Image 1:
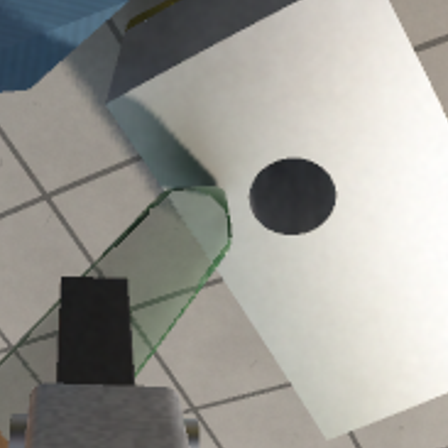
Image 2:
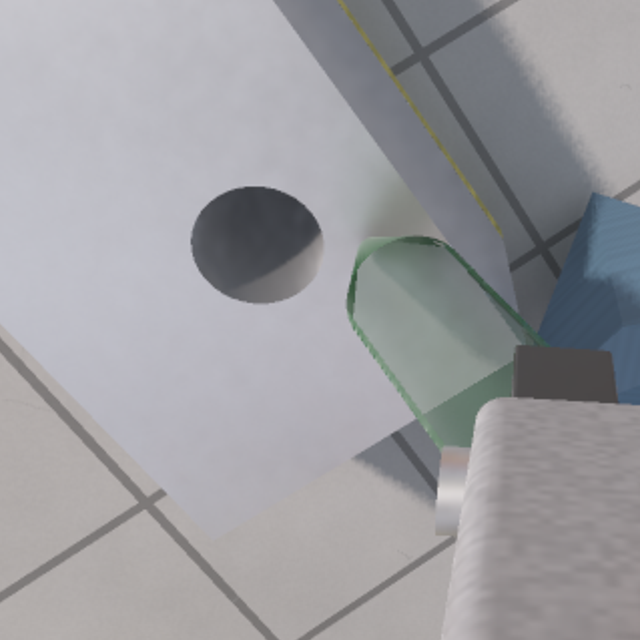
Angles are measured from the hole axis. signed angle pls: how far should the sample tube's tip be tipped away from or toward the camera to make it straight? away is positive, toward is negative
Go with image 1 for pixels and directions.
-5°
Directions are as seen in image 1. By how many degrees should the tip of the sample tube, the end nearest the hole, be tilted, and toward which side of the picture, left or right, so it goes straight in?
19° to the left
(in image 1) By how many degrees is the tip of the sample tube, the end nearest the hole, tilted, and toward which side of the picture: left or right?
19° to the right
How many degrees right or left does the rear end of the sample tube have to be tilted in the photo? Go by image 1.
19° right.
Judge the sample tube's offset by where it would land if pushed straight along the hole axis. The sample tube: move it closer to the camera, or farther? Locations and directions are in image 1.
Farther
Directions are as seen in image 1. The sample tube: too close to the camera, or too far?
Too close
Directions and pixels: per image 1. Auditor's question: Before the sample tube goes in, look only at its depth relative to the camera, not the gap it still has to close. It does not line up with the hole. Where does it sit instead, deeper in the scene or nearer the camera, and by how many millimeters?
Nearer the camera, 2.4 mm
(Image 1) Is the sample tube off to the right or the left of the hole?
It's off to the left.
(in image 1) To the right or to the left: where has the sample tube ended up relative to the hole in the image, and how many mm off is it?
To the left, 14.9 mm
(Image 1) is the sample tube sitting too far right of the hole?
no
